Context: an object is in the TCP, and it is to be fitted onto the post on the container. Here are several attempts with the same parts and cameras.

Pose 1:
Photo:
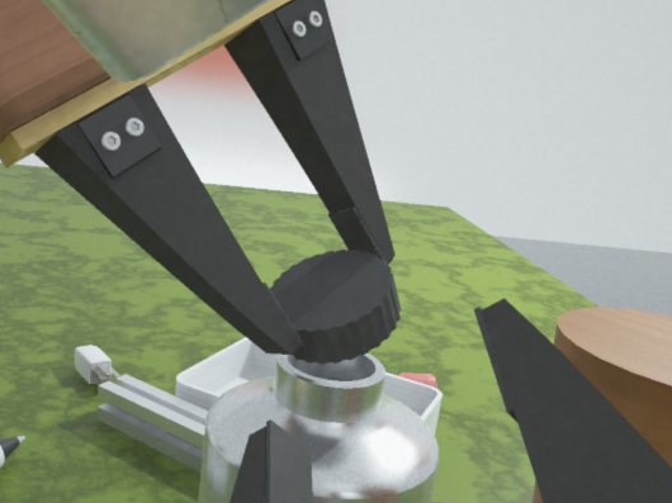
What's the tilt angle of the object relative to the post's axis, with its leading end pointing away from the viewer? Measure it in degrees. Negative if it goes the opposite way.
21

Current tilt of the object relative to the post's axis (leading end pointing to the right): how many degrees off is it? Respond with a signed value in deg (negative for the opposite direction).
19

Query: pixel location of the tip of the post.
(331, 361)

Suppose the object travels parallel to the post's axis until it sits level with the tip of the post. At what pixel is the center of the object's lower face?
(331, 361)

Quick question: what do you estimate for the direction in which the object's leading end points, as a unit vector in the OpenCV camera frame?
[0.28, 0.80, 0.53]

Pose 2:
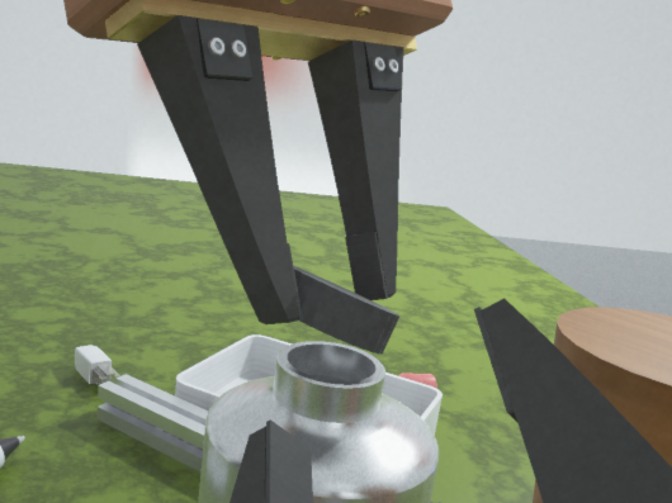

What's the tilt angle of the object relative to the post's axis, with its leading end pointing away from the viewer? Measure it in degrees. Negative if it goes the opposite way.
-15

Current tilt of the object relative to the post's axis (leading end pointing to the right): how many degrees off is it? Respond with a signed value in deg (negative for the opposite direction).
-17

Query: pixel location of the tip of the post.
(331, 361)

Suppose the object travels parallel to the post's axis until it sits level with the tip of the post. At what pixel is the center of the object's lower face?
(319, 362)

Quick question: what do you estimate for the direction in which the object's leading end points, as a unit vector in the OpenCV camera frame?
[-0.41, 0.91, 0.04]

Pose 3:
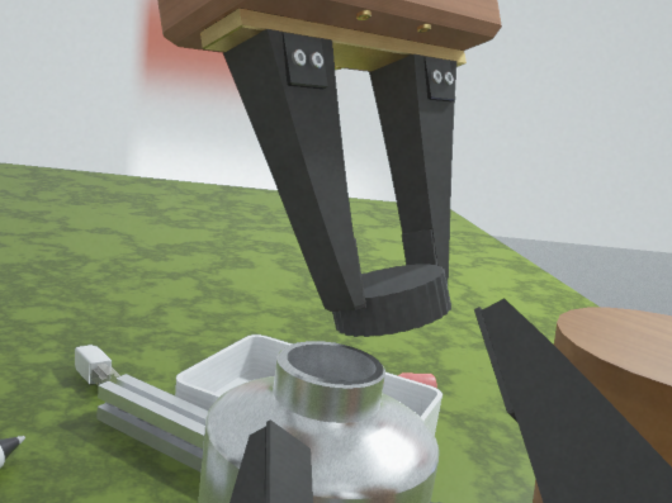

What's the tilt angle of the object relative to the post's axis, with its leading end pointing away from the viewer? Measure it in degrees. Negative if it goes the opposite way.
-2

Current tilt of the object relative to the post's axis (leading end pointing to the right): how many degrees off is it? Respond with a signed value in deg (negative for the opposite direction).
20

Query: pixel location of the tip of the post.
(331, 361)

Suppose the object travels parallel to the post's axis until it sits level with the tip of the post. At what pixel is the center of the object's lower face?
(387, 346)

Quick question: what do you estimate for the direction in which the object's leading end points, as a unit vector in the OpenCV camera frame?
[0.23, 0.96, 0.17]

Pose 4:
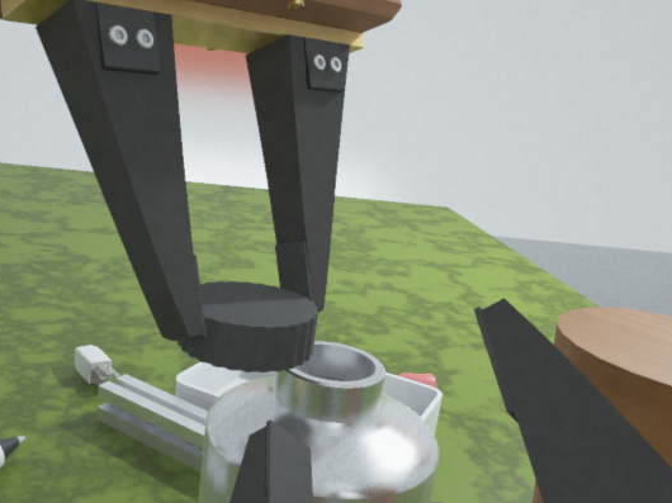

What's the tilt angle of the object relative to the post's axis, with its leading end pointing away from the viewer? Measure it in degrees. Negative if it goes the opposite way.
0

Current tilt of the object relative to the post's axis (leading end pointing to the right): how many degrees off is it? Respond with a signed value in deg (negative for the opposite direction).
0

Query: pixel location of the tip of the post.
(331, 361)

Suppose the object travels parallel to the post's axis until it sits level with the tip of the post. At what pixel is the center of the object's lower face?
(242, 373)

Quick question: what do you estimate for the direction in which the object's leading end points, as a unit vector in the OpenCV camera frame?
[-0.11, 0.96, 0.26]

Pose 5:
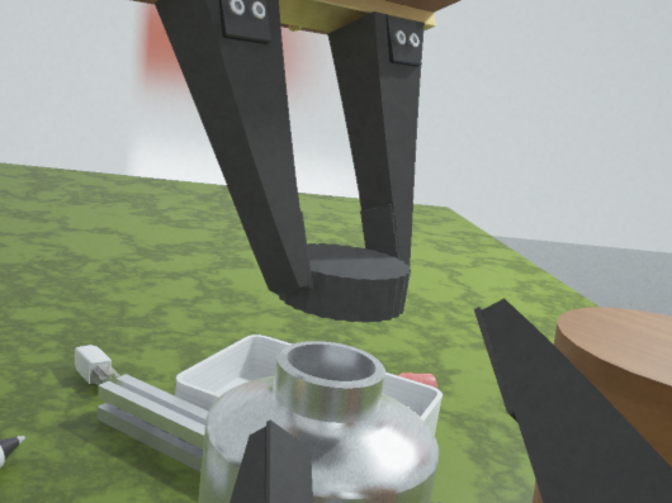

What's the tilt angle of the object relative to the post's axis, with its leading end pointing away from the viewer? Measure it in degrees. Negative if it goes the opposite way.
0

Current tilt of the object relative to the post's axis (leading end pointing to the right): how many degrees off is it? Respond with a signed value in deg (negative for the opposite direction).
0

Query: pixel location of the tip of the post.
(331, 361)

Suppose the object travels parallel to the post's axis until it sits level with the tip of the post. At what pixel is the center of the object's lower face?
(331, 361)

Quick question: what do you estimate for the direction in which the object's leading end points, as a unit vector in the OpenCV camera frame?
[-0.11, 0.96, 0.26]
